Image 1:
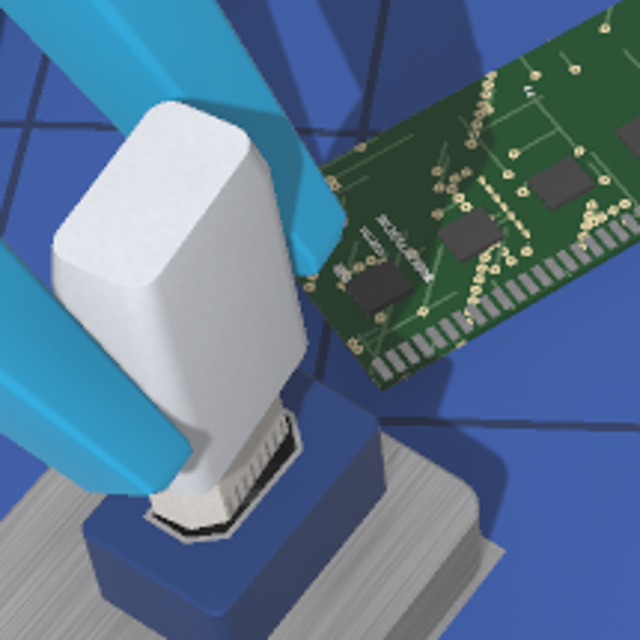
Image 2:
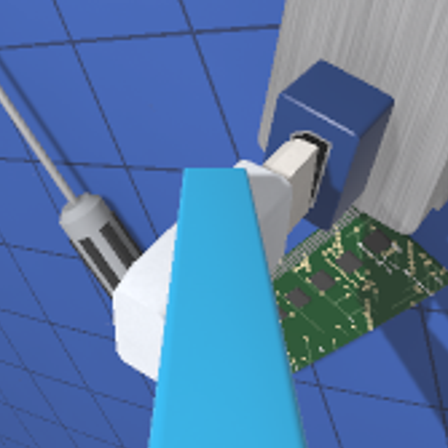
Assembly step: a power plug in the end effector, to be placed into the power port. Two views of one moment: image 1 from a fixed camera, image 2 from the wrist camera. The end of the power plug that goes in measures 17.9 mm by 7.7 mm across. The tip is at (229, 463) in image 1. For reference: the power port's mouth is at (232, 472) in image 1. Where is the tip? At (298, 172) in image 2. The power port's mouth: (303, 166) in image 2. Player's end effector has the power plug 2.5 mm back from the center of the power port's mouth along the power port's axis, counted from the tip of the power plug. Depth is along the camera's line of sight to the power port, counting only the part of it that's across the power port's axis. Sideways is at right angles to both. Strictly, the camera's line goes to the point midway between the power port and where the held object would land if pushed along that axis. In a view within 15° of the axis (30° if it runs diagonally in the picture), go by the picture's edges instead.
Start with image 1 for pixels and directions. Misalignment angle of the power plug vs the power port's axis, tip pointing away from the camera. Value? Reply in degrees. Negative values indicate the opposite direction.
-1

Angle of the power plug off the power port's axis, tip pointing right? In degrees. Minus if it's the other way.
2

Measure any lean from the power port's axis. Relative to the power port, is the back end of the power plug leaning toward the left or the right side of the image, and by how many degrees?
Toward the left side, 2 degrees
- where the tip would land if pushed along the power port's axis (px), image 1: (231, 473)
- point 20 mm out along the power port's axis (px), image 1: (214, 384)
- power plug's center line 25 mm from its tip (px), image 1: (196, 346)
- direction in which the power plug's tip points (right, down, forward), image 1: [-0.05, 0.56, 0.83]
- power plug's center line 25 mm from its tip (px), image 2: (232, 242)
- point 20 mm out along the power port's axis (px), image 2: (249, 219)

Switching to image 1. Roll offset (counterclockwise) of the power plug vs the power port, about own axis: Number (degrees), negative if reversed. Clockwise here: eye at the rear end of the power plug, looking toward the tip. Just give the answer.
6
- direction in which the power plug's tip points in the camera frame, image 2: [0.59, -0.49, 0.64]
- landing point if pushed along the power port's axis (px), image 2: (304, 165)

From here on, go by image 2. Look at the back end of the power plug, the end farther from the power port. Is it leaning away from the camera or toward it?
Toward it

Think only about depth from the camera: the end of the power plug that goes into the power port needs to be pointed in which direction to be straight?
Toward the camera
